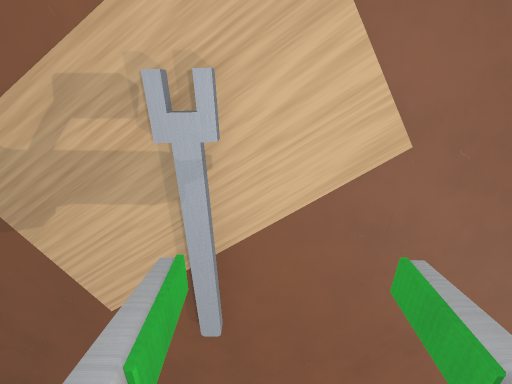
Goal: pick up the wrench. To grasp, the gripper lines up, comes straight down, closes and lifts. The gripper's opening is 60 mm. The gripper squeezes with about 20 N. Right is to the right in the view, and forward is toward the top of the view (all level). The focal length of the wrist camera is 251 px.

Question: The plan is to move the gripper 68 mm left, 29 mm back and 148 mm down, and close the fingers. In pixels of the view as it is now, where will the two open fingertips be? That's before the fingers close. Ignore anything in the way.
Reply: (157, 181) and (225, 182)

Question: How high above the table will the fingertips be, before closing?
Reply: 22 mm

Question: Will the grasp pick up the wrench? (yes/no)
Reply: no

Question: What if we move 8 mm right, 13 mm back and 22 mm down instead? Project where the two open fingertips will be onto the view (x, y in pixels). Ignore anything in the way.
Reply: (226, 259) and (380, 261)

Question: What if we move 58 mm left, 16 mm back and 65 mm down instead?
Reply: (115, 213) and (223, 214)

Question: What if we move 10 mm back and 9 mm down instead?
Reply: (196, 276) and (374, 278)
